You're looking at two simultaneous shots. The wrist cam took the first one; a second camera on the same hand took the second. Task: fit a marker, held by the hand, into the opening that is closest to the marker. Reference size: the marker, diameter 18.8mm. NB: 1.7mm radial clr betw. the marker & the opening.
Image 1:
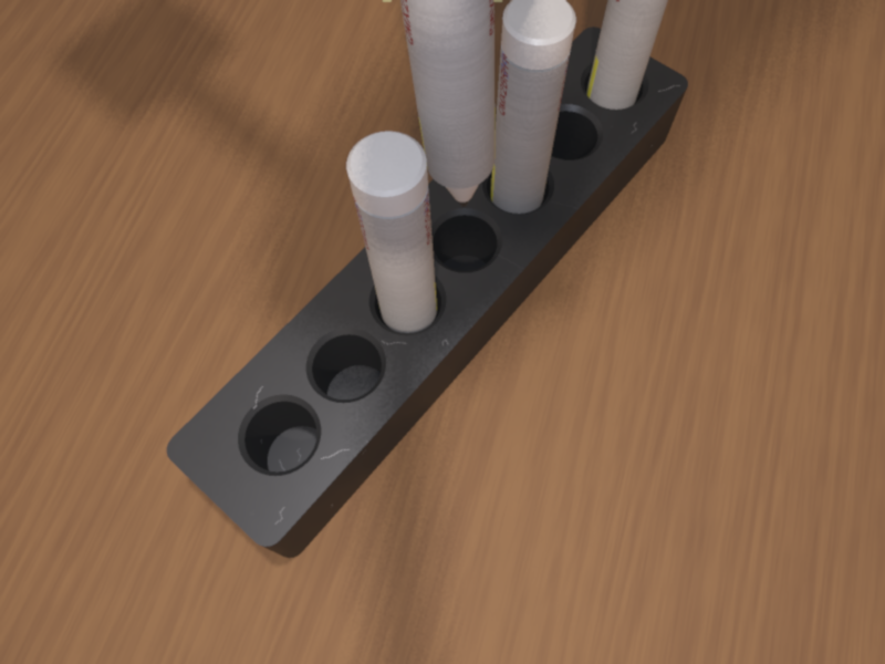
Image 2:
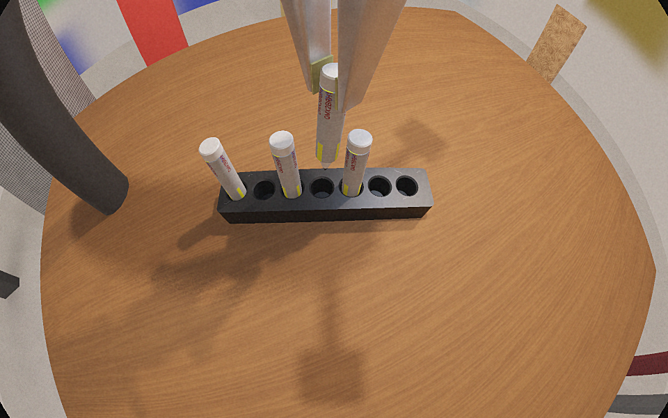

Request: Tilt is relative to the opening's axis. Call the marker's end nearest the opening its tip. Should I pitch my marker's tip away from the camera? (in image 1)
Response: No.

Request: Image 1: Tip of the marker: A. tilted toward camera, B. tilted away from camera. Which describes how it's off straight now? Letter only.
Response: B

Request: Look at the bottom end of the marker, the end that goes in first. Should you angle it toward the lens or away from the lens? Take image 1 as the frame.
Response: toward

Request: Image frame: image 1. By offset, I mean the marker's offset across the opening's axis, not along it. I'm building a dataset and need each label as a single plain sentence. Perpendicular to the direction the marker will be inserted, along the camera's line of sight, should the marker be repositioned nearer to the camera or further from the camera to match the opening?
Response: It should be repositioned further from the camera.

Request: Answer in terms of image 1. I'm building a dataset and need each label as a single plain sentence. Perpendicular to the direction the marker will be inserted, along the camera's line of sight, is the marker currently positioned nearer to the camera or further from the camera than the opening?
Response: It is positioned nearer to the camera.

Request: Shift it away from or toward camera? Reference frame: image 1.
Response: Away

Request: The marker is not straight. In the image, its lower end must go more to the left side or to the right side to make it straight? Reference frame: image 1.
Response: left
